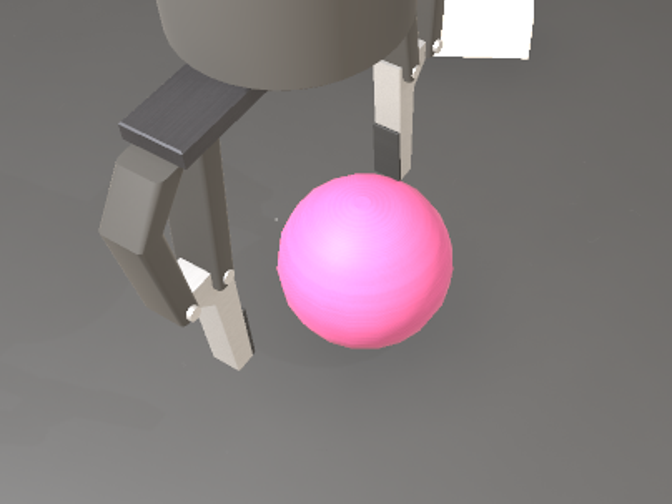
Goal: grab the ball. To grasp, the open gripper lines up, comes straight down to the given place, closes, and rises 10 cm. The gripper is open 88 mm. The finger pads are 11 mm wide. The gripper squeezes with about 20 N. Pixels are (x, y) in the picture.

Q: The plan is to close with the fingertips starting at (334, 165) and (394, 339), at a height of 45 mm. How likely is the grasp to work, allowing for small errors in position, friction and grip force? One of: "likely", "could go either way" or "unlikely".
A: could go either way
